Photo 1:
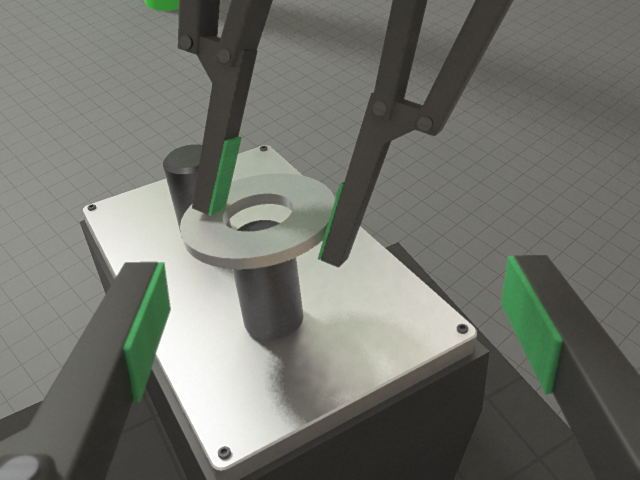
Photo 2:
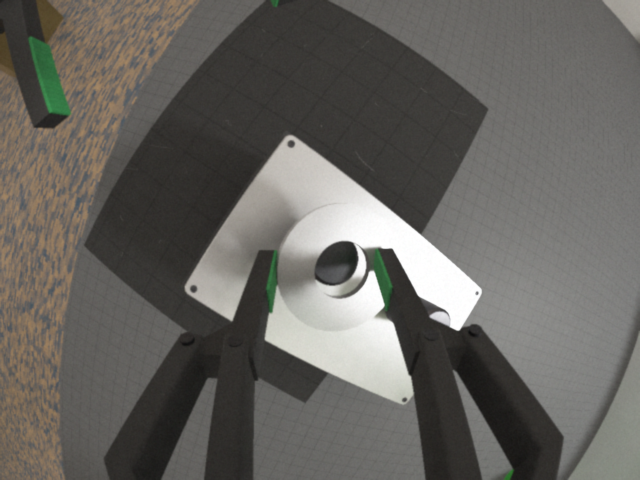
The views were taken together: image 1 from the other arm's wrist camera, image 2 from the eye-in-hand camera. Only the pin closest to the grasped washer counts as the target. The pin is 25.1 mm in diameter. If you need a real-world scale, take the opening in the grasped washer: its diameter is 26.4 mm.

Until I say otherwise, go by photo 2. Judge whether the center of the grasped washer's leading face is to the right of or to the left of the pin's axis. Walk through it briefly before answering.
Leading end at [339, 267], pin at [335, 260]
Gap along the axis ≈ 4.5 mm
Pushed straight on, it lands at [336, 266]
Its miss has a component of 1.4 px to the right
Scale that way ≈ 2.07 px/mm
Offset = 1.4 / 2.07 = 0.7 mm
=> Right
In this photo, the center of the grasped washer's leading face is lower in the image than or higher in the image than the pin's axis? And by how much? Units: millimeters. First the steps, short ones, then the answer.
Leading end at [339, 267], pin at [335, 260]
Gap along the axis ≈ 4.5 mm
Pushed straight on, it lands at [336, 266]
Its miss has a component of 5.3 px toward the bottom of the picture
Scale that way ≈ 2.12 px/mm
Offset = 5.3 / 2.12 = 2.5 mm
=> Lower, 2.5 mm
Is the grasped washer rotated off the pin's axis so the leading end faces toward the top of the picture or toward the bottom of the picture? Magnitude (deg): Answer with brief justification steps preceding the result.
Leading end at [339, 267]
10 mm back along its center line: [348, 273]
If it were straight, that would be at [346, 272]
The difference has a component of 0.7 px toward the bottom of the picture
At about 2.32 px/mm, that's 0.7 / 2.32 = 0.3 mm
Its rear end leans asin(0.3 / 10) = 2° that way, so its leading end points toward the top of the picture
=> Up, 2°
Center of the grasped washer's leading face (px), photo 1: [260, 222]
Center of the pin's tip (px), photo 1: [260, 236]
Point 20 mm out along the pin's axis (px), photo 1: [252, 191]
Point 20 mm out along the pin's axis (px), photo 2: [349, 269]
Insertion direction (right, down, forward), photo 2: [-0.23, -0.11, 0.97]
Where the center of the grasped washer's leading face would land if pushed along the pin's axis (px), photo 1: [261, 232]
